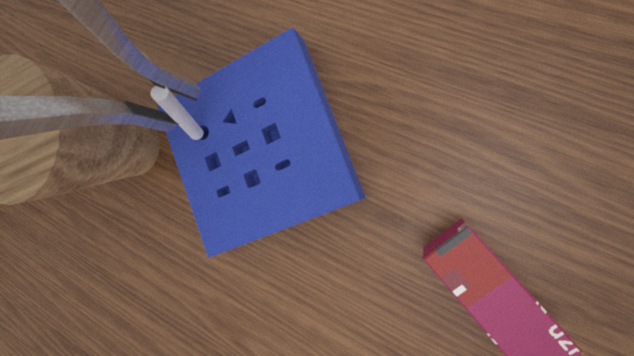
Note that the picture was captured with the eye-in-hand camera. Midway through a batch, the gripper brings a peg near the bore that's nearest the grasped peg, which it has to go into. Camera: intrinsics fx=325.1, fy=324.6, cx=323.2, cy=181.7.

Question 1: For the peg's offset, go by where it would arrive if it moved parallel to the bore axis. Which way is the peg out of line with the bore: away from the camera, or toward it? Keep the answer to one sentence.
It is out of line away from the camera.

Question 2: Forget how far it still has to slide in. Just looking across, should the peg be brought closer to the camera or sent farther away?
closer

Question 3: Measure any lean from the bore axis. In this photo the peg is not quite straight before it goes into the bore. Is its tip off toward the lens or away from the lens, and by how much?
Away from the lens, 15°

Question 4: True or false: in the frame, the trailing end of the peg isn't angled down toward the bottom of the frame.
True

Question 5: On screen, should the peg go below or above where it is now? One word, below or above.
above

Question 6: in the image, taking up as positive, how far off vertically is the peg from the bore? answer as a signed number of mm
-1 mm
